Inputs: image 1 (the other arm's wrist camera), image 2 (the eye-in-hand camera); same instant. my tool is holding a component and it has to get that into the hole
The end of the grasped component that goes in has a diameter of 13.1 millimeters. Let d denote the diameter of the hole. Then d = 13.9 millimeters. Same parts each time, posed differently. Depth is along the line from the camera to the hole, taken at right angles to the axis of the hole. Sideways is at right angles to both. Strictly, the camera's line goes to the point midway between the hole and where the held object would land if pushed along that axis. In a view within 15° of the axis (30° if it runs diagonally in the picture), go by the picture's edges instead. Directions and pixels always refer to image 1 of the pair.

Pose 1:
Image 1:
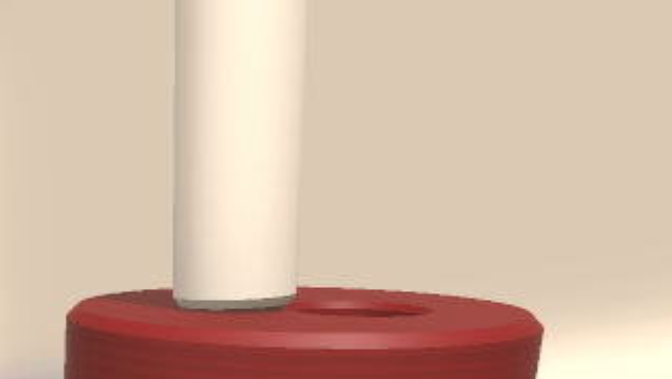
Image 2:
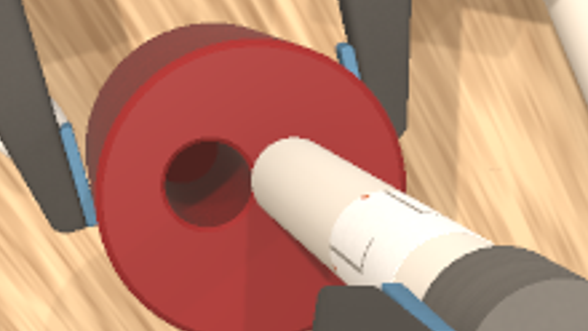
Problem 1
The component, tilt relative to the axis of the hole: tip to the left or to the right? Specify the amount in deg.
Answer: 3° right
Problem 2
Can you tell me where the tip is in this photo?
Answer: (233, 303)

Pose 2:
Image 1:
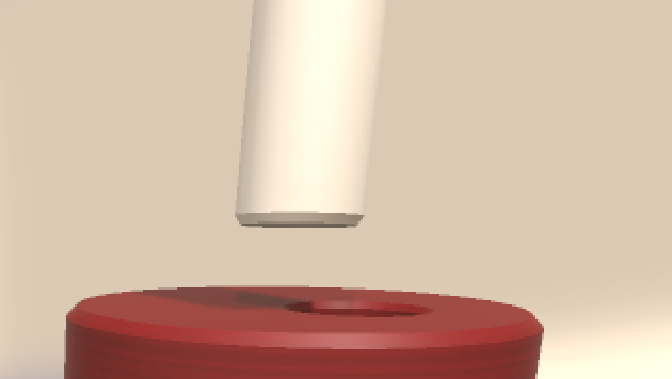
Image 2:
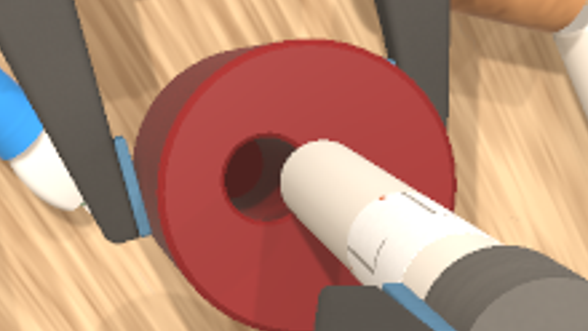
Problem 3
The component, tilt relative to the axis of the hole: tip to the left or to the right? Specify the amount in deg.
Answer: 0°
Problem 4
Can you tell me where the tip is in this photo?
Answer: (297, 225)

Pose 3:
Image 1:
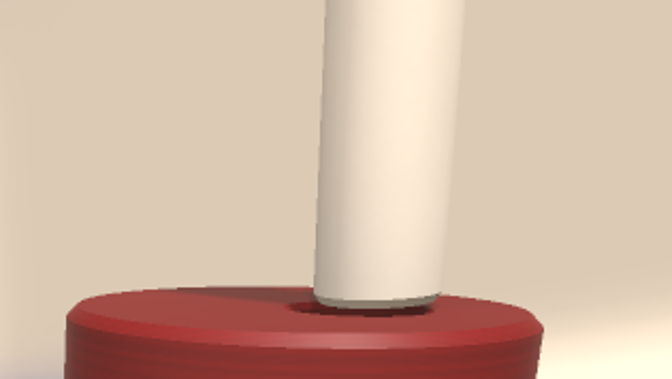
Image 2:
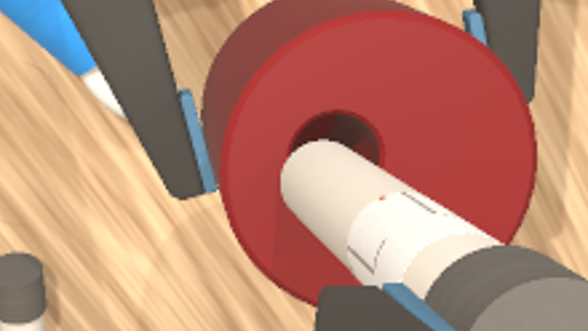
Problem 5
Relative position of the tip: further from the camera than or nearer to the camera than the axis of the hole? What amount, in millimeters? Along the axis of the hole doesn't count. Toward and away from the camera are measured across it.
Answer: 3.8 mm further
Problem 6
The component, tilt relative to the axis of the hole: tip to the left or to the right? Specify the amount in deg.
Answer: 3° right
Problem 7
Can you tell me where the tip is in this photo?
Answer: (376, 300)

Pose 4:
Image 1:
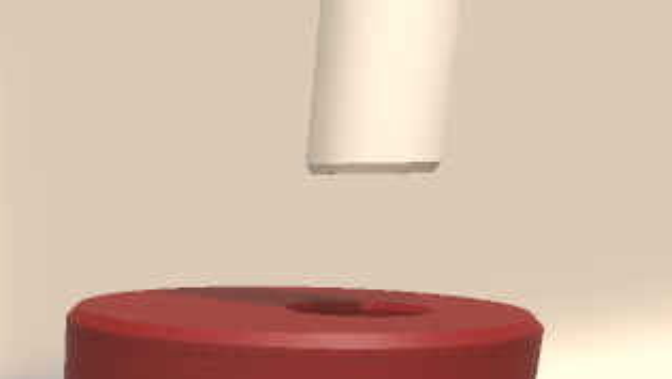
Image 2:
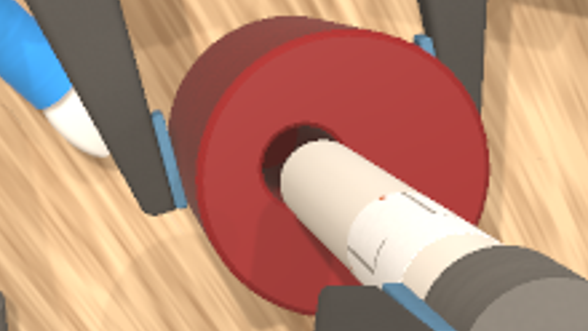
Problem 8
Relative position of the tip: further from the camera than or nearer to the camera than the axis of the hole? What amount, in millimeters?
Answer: 0.0 mm
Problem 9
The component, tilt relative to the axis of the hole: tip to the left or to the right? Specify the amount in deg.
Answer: 0°
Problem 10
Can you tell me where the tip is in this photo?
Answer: (371, 173)

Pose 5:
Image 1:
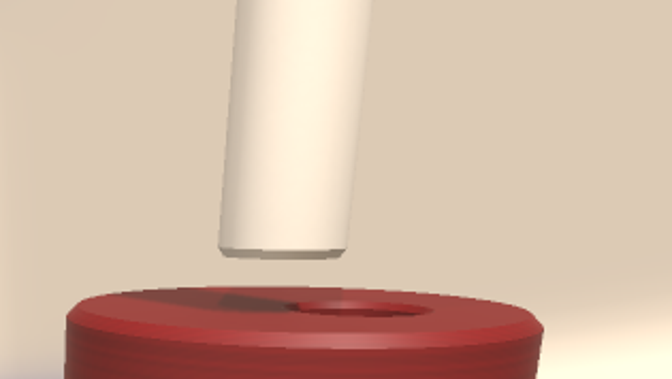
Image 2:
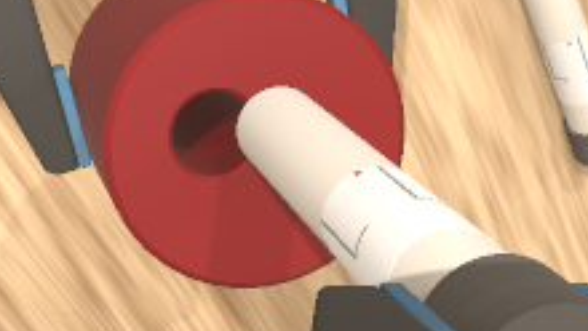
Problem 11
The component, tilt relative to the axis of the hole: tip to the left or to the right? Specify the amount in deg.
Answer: 0°
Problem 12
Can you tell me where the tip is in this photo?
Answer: (280, 256)

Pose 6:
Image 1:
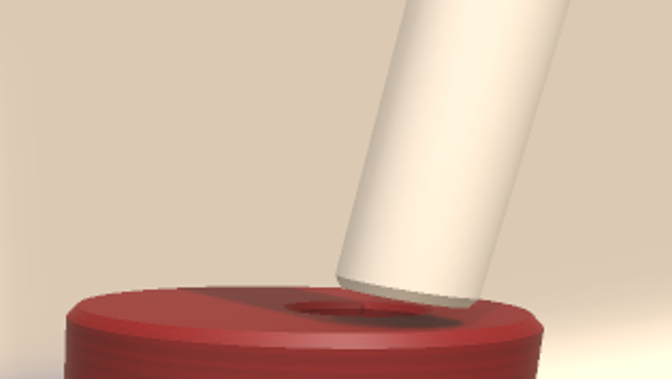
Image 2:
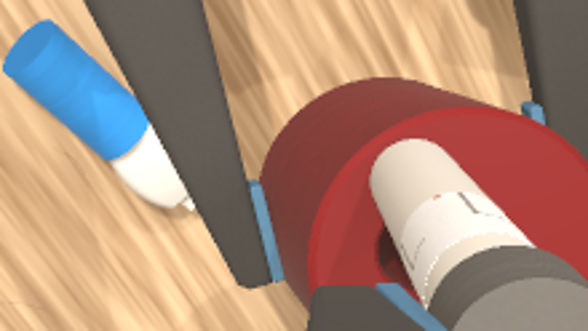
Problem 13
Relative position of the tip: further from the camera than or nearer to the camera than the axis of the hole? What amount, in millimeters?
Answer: 11.5 mm nearer
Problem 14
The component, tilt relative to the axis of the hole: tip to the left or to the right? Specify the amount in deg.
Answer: 9° left
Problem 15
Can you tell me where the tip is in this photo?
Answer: (402, 295)
